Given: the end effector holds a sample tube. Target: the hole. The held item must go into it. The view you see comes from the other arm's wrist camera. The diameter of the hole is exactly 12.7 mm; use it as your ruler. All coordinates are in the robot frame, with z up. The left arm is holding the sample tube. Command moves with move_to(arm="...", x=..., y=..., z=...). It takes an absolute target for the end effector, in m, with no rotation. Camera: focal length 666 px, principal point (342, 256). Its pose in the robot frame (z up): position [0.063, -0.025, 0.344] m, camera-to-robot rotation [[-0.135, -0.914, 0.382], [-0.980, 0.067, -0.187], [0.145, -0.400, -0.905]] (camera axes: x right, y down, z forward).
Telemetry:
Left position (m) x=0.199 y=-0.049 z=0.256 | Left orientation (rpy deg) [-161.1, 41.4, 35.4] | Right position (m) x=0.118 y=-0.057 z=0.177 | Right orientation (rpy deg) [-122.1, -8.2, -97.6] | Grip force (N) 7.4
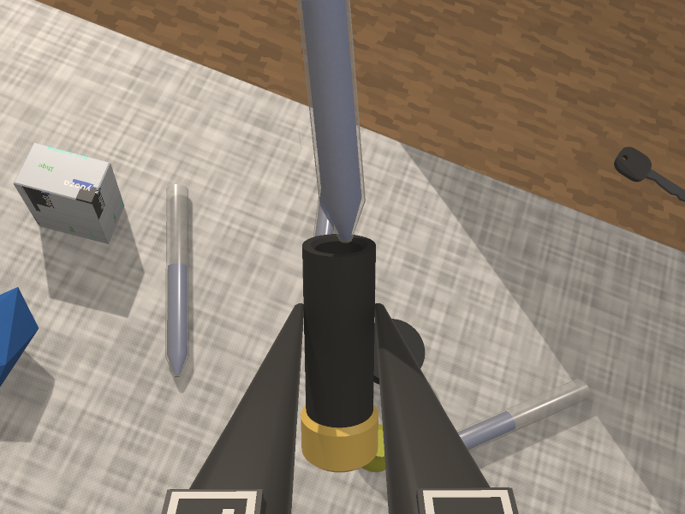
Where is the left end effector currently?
x=0.199 y=-0.049 z=0.256
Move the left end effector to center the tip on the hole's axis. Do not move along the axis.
move_to(arm="left", x=0.198, y=-0.047, z=0.257)
